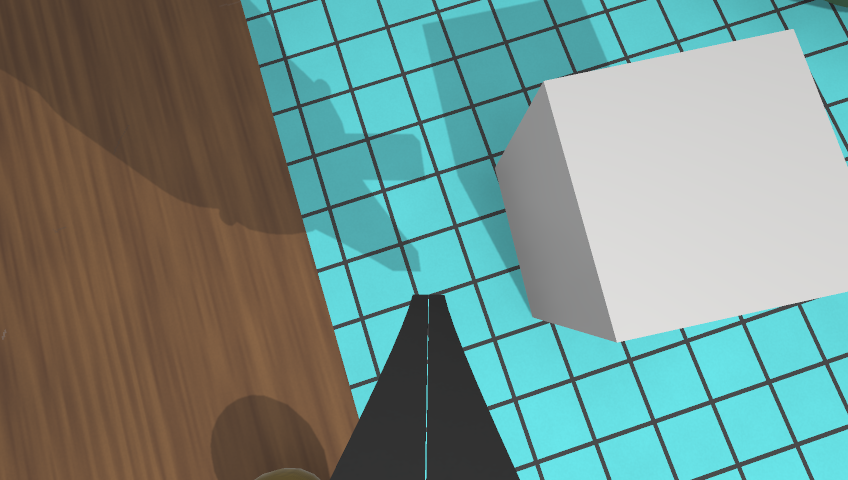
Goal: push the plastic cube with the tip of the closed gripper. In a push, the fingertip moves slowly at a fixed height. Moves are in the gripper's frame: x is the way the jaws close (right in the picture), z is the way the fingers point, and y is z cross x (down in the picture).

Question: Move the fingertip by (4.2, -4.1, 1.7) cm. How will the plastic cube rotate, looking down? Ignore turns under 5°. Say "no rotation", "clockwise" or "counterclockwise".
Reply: clockwise

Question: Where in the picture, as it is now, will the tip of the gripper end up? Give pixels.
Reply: (554, 169)
